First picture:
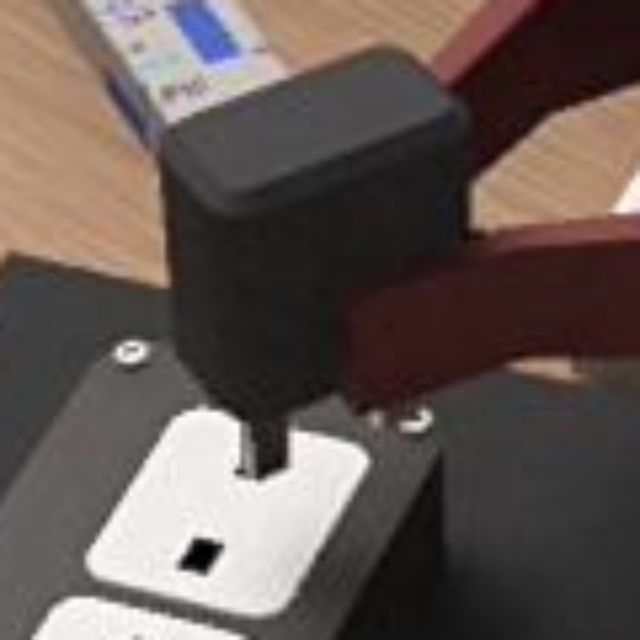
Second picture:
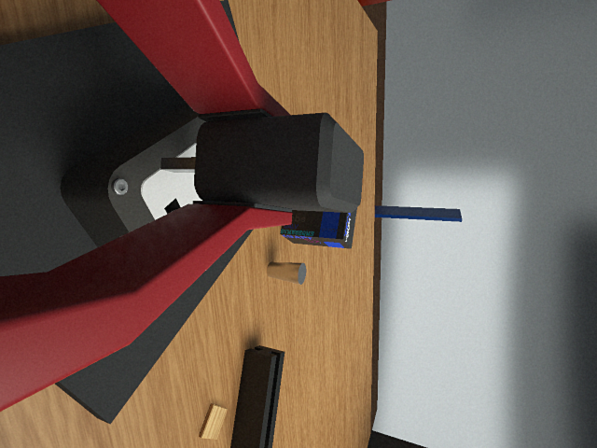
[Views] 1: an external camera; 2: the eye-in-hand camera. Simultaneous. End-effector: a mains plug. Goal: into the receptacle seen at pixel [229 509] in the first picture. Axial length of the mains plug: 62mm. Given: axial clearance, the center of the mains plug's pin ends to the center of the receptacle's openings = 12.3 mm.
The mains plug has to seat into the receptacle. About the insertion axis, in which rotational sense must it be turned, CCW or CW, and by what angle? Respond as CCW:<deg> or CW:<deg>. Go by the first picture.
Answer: CCW:38.3
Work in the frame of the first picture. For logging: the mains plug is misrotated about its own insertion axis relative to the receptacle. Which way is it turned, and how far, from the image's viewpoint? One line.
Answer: clockwise 38.3 degrees
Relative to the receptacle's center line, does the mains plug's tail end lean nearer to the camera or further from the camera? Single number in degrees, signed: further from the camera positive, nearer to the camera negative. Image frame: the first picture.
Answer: 0.0
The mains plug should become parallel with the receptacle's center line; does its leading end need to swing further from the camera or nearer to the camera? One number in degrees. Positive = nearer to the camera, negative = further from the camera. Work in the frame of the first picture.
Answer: 0.0
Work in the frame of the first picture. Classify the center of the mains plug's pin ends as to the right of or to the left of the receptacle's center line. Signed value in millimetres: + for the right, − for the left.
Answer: 16.0
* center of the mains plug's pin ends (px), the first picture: (330, 444)
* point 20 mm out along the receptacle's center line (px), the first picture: (221, 411)
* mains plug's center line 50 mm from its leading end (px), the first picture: (316, 184)
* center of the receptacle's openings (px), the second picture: (188, 193)
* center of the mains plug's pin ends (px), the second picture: (189, 170)
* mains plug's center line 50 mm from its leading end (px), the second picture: (311, 170)
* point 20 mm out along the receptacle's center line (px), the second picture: (226, 195)
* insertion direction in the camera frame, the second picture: [-0.92, -0.06, 0.40]
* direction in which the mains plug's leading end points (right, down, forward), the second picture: [-0.92, -0.06, 0.40]
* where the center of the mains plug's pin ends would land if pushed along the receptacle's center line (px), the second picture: (164, 170)
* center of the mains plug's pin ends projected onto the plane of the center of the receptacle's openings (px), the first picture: (334, 504)
